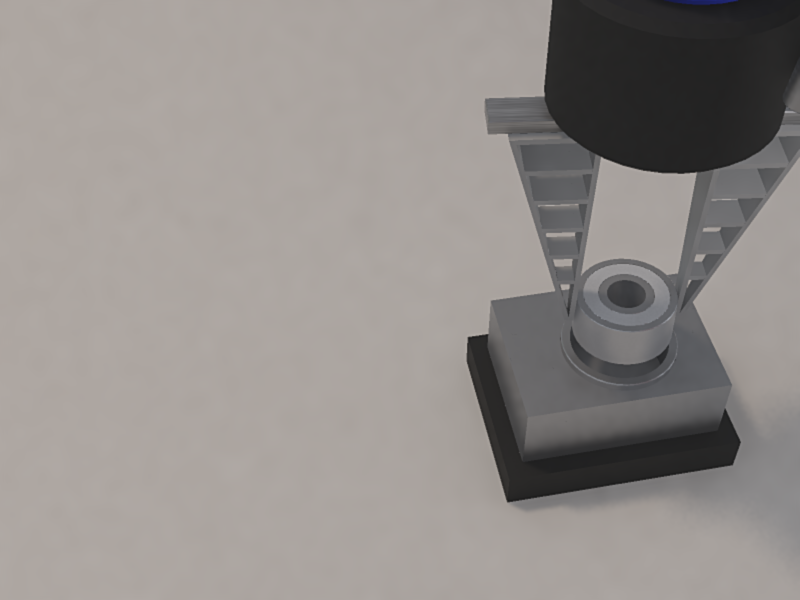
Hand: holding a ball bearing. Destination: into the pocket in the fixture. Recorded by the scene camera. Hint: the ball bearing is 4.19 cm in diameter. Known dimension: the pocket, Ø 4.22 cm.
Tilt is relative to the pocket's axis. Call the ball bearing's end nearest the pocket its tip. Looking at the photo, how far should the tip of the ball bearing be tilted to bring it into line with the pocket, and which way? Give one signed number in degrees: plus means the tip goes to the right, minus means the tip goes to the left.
-2°
